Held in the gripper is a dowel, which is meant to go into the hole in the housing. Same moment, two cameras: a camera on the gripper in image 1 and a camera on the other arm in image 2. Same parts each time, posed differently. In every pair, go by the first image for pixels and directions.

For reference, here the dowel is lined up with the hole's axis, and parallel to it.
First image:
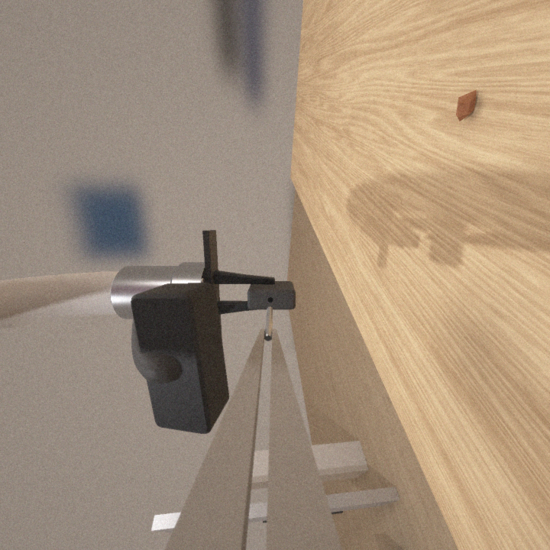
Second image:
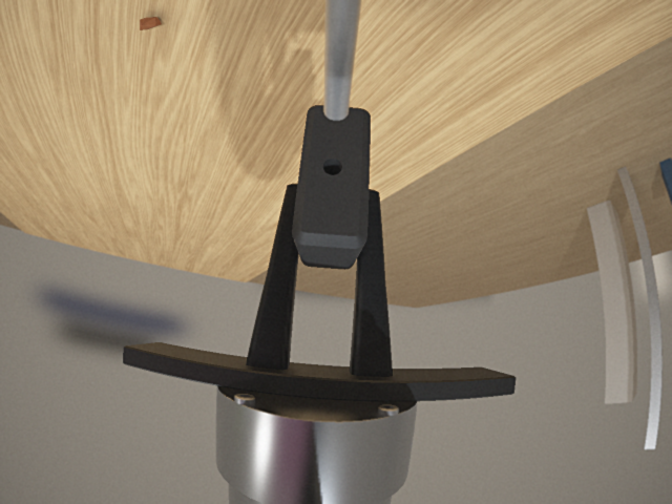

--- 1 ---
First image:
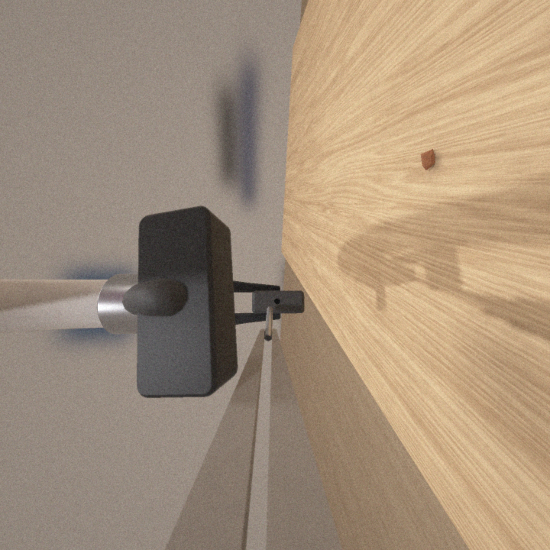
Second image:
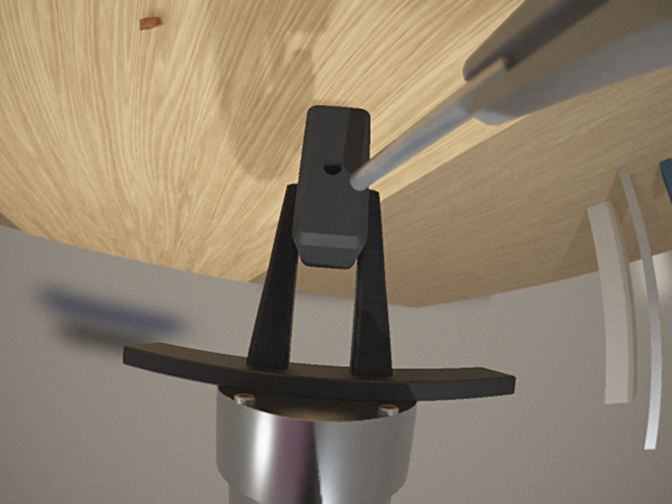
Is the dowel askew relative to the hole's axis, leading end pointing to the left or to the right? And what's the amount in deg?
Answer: Right, 2 degrees
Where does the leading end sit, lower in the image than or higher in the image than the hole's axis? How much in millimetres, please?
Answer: Lower, 6.2 mm
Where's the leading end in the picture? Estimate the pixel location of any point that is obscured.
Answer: (269, 309)
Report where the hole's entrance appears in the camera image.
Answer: (277, 301)
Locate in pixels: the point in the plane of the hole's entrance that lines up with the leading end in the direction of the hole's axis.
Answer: (269, 309)
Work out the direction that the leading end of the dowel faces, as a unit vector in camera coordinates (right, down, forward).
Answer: [0.00, -0.21, 0.98]
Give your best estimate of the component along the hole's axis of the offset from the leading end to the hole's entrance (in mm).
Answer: 4.6 mm

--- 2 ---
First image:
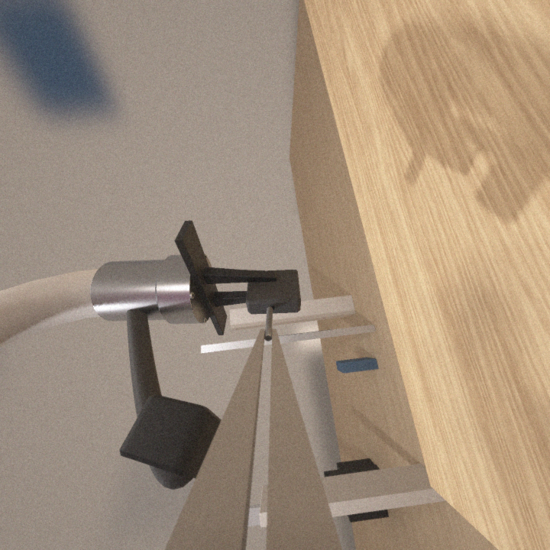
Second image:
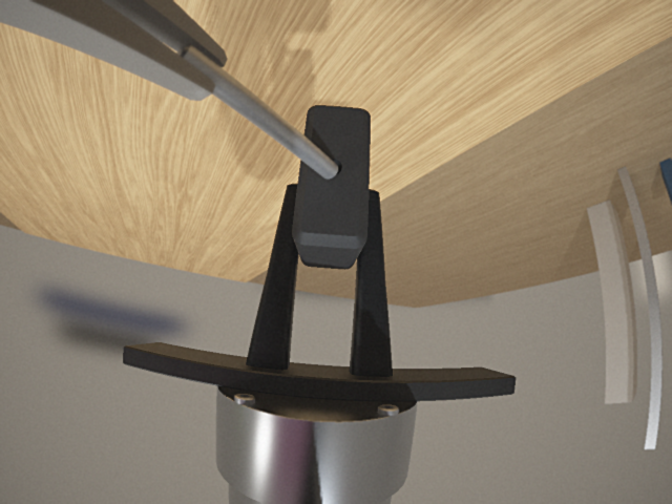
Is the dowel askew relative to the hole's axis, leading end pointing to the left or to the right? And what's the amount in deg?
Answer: Right, 1 degree
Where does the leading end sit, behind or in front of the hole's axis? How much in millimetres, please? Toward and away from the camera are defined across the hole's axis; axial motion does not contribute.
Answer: In front, 0.1 mm
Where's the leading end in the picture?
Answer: (269, 309)
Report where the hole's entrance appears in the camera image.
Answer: (272, 308)
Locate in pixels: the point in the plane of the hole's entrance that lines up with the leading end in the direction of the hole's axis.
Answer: (269, 308)
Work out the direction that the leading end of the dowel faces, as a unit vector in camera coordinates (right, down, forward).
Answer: [0.00, -0.21, 0.98]
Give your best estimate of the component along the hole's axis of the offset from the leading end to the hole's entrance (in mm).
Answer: 1.1 mm

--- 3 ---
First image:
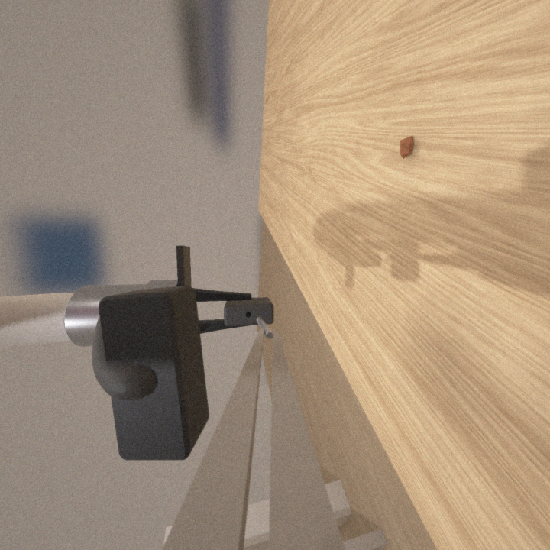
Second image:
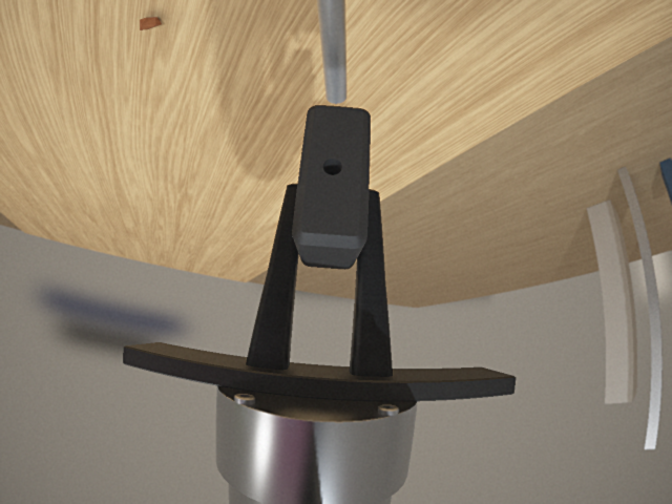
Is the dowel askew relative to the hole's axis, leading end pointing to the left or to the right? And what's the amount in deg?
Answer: Left, 4 degrees
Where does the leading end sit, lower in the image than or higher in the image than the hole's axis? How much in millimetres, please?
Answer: Higher, 0.3 mm
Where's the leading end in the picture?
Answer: (259, 319)
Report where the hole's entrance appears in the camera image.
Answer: (248, 314)
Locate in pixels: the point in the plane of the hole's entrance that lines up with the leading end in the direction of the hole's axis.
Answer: (257, 314)
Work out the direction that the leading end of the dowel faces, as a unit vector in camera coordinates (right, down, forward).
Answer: [-0.20, 0.00, 0.98]
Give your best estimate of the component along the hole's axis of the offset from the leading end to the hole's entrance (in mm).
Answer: 17.3 mm

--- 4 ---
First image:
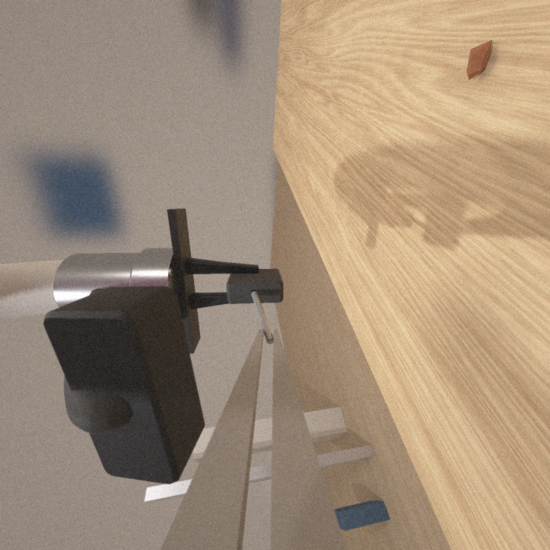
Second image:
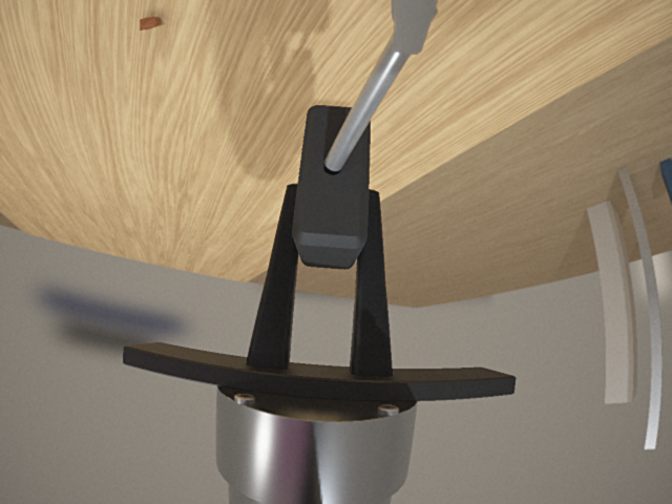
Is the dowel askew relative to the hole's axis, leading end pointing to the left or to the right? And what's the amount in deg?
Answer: Left, 13 degrees
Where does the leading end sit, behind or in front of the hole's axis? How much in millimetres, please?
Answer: 0.0 mm
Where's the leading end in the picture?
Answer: (254, 293)
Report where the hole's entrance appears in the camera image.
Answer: (254, 292)
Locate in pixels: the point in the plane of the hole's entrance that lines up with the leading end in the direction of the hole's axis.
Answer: (254, 292)
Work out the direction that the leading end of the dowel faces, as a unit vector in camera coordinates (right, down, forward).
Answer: [-0.28, -0.56, 0.78]
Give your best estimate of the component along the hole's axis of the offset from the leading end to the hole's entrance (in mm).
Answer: 0.8 mm

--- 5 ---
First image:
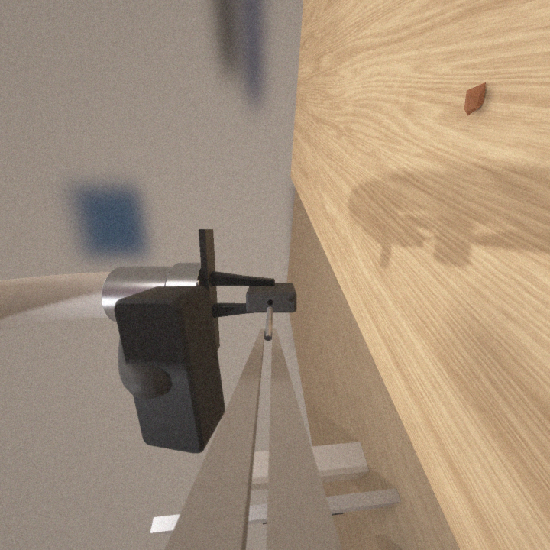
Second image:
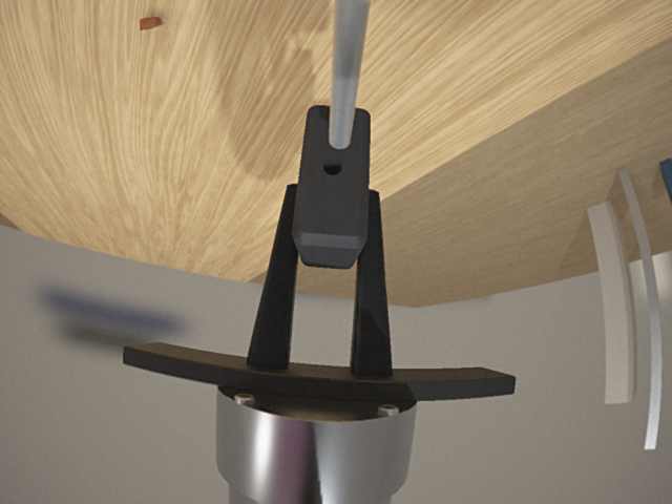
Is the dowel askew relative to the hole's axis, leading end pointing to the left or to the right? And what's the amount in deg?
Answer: 0 degrees
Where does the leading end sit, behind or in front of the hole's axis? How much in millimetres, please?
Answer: Behind, 1.2 mm
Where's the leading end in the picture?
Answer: (269, 309)
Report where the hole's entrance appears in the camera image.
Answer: (270, 302)
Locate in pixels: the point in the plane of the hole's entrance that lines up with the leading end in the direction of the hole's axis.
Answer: (270, 303)
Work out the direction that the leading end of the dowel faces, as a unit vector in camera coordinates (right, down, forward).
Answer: [0.00, -0.21, 0.98]
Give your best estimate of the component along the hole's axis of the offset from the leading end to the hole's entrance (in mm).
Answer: 12.0 mm
